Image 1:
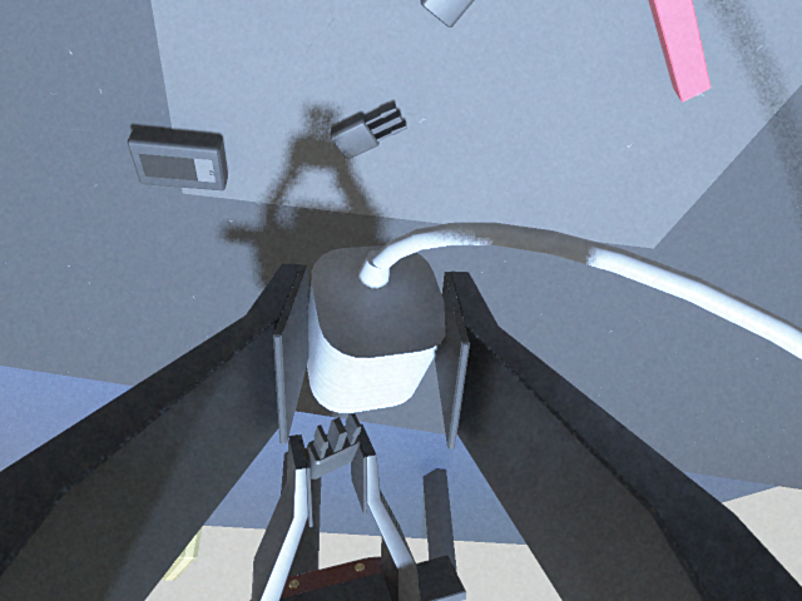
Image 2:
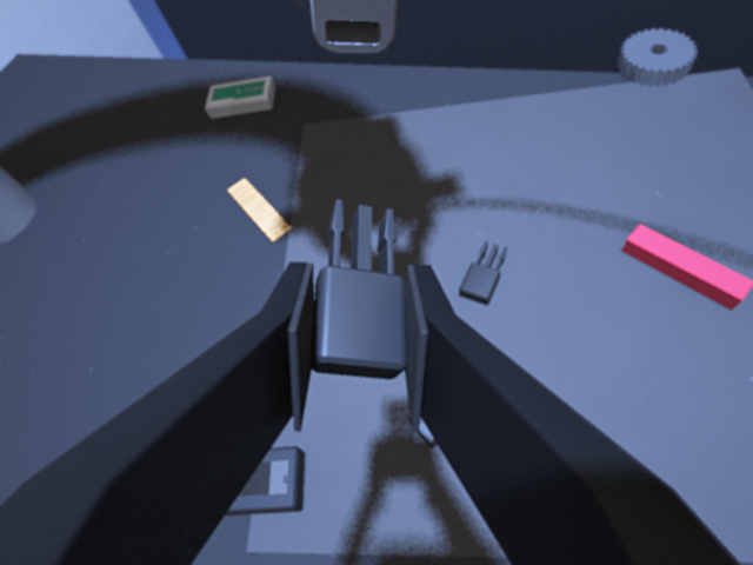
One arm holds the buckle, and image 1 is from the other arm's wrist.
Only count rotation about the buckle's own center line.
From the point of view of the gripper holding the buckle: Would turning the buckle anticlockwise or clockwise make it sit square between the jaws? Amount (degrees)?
anticlockwise, 15°

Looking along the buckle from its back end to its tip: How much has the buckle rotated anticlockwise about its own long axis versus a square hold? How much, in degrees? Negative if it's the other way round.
-15
